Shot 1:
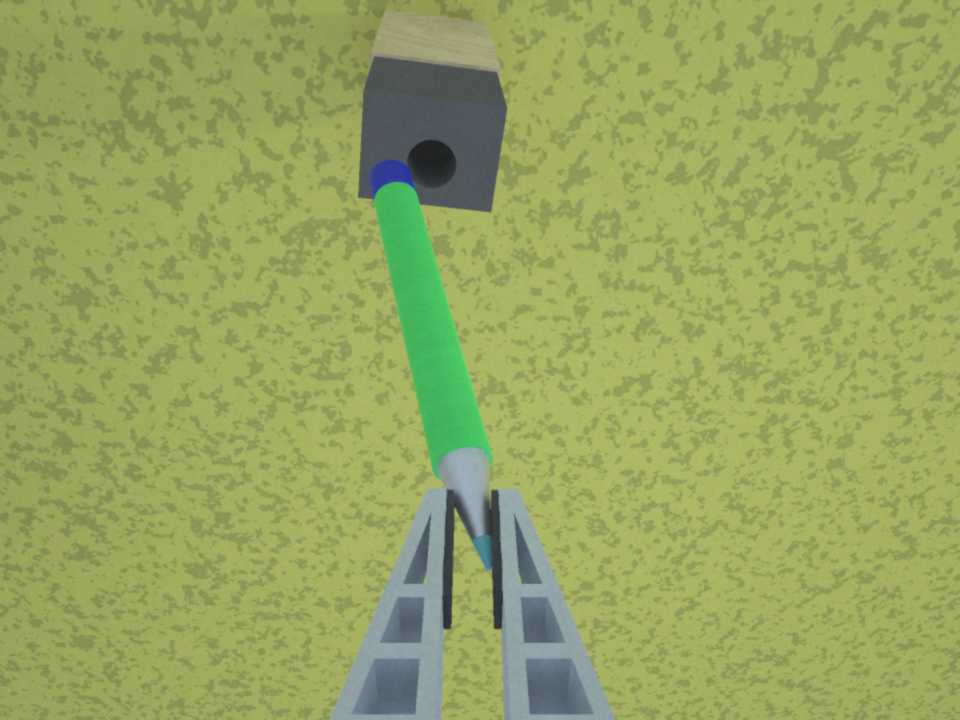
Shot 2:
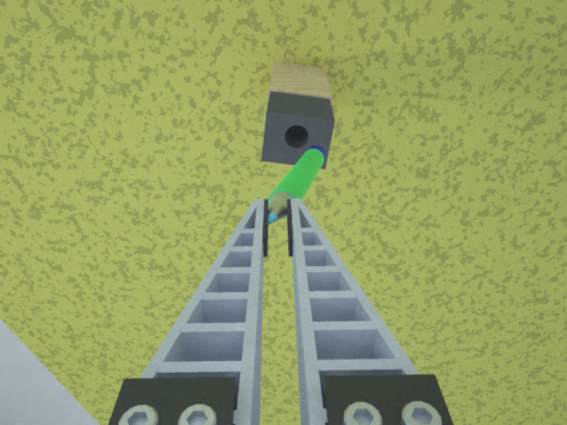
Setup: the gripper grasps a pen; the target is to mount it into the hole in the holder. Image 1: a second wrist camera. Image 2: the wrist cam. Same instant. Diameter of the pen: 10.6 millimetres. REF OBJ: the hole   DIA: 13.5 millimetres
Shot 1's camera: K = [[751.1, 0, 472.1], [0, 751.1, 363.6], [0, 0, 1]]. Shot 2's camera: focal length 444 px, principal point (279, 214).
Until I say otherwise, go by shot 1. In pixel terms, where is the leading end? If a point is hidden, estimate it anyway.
(389, 176)
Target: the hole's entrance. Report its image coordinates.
(431, 164)
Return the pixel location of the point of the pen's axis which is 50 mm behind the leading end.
(423, 308)
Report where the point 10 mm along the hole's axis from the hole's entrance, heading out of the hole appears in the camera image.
(431, 177)
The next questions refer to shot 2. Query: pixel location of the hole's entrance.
(296, 136)
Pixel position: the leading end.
(316, 155)
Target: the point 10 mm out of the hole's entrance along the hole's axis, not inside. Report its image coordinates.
(296, 143)
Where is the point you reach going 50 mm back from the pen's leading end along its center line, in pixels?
(301, 176)
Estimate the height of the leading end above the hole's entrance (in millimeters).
17.7 mm
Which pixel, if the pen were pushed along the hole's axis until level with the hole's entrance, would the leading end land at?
(315, 142)
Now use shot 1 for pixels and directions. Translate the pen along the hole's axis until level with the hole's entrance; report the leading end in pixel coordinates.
(392, 153)
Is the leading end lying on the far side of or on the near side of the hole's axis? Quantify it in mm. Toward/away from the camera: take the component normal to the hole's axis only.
near side, 1.9 mm
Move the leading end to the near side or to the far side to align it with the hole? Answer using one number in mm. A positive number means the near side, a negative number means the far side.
-1.9
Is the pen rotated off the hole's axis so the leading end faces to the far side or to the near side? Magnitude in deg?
near side, 12°
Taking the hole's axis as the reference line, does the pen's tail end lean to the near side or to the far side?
far side
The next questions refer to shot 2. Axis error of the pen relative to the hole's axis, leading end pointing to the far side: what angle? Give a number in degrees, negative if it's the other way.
14
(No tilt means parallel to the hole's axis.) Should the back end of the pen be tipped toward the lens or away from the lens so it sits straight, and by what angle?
Away from the lens, 14°
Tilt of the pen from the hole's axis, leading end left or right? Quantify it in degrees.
right, 9°
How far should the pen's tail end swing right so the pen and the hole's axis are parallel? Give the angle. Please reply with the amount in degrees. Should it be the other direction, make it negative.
9
